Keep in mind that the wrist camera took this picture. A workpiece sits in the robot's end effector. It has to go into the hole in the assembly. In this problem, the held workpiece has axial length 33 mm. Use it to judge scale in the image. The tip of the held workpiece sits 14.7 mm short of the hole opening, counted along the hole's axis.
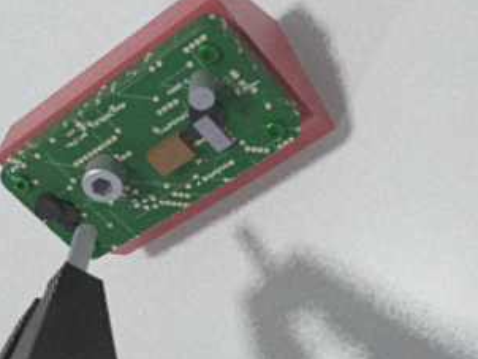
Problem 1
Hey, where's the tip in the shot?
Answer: (86, 230)

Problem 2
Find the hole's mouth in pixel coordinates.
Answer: (101, 187)

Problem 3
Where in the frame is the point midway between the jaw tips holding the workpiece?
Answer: (60, 297)

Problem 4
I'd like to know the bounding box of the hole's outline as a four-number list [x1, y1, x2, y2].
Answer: [90, 177, 112, 196]

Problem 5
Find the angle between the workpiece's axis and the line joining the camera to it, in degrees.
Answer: 43 degrees

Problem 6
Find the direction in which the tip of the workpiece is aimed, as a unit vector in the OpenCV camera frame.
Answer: [0.02, -0.37, 0.93]

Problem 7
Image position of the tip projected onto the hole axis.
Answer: (90, 228)

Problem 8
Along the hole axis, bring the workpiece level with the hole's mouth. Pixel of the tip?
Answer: (98, 188)

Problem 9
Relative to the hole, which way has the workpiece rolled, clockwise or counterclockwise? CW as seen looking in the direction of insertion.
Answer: counterclockwise

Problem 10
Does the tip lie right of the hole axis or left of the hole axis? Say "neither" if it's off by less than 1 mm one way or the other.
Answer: neither

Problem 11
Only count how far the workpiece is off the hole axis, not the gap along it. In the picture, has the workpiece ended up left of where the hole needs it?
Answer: Yes

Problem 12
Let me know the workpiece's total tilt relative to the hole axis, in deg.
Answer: 1 degree
